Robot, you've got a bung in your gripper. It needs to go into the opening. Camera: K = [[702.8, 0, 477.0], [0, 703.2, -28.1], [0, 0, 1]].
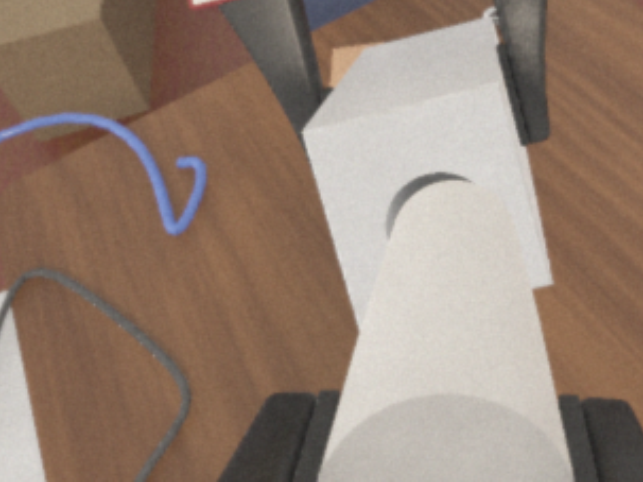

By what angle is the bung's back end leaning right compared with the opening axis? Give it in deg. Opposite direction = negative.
+1
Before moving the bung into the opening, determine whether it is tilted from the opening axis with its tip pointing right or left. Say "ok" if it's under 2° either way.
ok
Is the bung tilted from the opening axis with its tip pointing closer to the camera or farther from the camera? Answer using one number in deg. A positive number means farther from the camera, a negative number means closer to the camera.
0
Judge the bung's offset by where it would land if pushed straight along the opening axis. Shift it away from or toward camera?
Away
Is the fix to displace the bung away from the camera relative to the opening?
Yes
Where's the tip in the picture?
(454, 240)
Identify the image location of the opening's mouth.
(441, 225)
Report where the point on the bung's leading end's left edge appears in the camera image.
(392, 235)
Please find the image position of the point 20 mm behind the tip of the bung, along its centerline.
(451, 337)
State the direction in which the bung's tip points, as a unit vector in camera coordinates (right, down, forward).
[-0.02, -0.11, 0.99]
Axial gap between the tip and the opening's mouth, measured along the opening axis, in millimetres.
28 mm
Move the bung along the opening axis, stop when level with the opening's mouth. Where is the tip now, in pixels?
(459, 160)
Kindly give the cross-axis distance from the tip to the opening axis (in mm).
12
